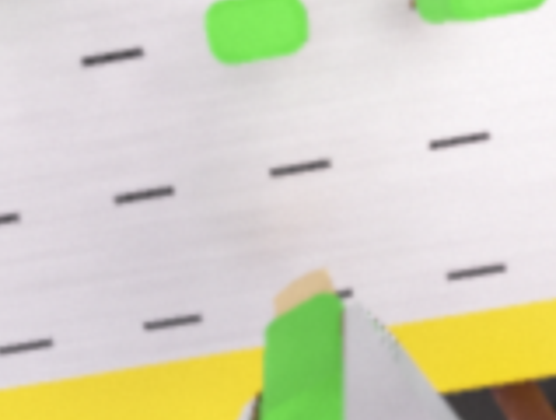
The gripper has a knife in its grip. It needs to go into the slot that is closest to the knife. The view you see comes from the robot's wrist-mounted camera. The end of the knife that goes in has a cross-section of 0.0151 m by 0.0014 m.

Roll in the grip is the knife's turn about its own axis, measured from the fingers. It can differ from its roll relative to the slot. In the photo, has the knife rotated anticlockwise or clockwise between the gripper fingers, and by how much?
It has rotated 15° clockwise between the fingers.
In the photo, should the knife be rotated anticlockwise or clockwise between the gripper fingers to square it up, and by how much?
It should be rotated 15° anticlockwise between the fingers.
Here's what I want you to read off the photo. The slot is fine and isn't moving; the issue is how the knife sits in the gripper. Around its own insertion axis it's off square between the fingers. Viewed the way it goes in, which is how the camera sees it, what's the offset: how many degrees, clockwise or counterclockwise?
15 degrees clockwise
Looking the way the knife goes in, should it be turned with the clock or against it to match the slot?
With it
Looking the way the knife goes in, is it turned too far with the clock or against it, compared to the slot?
Against it
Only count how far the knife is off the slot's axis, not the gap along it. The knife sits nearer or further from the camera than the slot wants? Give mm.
Nearer, 9.0 mm.
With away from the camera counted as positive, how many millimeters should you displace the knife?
9.0 mm
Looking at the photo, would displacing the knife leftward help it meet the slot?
No
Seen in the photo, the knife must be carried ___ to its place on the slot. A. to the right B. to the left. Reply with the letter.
A
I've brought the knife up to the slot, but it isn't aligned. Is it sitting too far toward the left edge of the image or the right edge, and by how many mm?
The left edge, 6.2 mm
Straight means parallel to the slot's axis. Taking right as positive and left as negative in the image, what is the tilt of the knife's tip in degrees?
-3°
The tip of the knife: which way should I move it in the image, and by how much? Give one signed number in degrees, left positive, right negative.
-3°
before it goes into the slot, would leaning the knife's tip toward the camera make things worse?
no
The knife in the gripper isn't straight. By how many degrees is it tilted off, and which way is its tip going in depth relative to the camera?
4°, tip away from the camera
